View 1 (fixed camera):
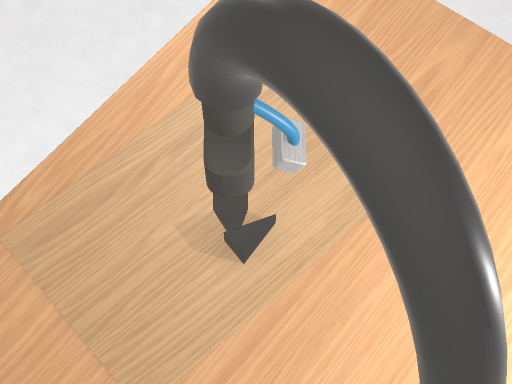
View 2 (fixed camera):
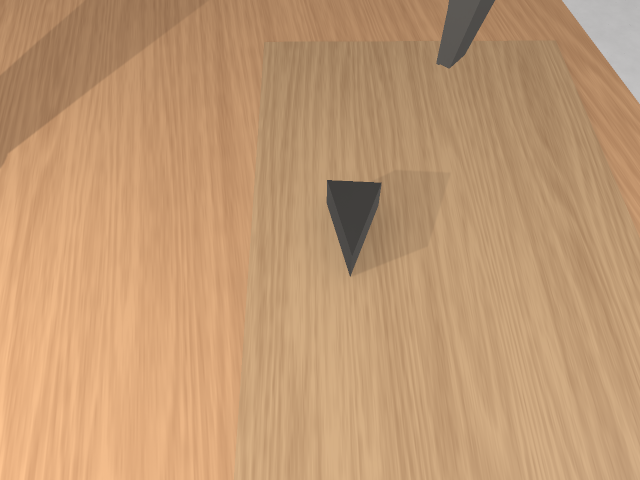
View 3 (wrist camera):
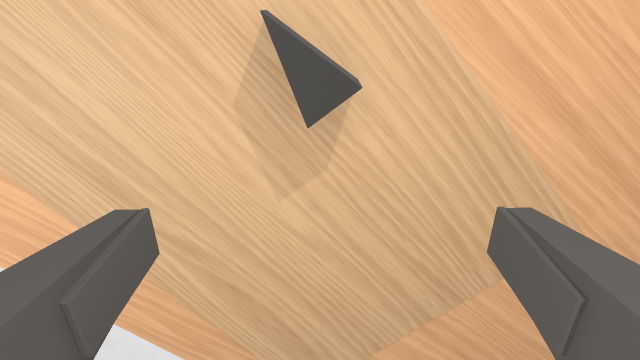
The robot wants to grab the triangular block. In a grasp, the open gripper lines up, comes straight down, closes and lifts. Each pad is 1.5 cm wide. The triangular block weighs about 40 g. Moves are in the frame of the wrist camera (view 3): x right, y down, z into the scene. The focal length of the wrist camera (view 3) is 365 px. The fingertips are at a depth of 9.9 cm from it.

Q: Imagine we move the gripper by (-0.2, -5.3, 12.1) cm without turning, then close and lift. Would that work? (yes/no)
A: no
